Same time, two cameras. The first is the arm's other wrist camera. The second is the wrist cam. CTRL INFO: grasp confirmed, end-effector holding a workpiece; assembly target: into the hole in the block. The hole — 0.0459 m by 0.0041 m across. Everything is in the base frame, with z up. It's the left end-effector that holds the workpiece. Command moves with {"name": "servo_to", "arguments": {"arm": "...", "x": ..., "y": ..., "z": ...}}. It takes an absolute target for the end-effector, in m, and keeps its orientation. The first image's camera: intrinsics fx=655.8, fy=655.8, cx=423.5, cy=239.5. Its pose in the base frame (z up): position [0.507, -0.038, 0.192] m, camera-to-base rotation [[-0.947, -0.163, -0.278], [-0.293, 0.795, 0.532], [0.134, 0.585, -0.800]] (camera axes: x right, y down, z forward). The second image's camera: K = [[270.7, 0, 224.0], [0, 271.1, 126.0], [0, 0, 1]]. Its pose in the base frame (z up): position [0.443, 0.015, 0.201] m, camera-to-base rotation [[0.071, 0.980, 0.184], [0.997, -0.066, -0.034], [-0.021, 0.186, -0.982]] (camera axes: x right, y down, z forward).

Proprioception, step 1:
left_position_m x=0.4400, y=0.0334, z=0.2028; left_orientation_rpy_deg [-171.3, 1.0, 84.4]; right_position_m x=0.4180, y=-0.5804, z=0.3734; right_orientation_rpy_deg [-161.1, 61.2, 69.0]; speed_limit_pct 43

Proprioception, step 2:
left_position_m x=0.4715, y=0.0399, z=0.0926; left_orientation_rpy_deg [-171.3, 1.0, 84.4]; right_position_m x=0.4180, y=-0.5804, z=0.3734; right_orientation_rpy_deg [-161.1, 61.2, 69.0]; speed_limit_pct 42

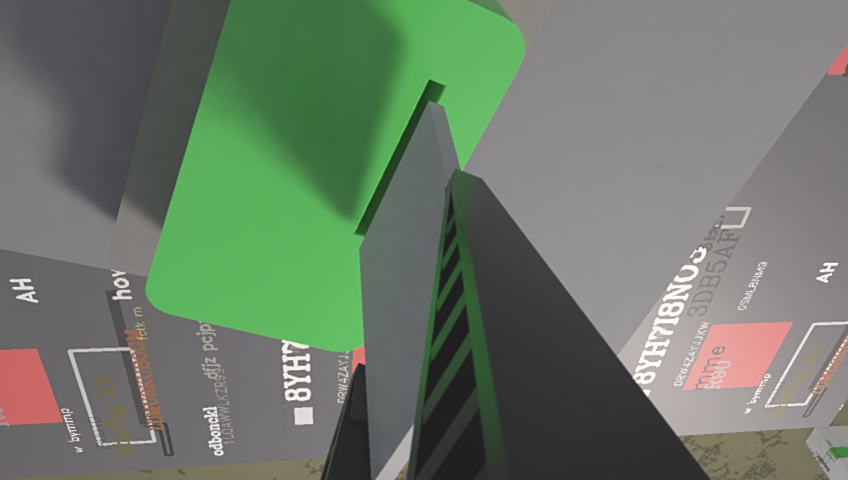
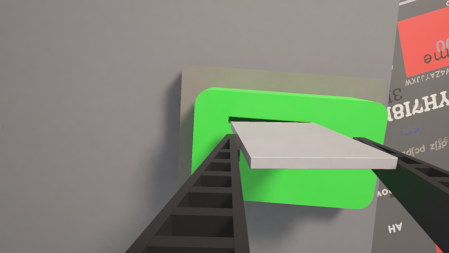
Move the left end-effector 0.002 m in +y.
{"name": "servo_to", "arguments": {"arm": "left", "x": 0.4715, "y": 0.0419, "z": 0.0926}}
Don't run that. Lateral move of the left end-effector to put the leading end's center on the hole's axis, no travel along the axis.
{"name": "servo_to", "arguments": {"arm": "left", "x": 0.4714, "y": 0.0387, "z": 0.0926}}
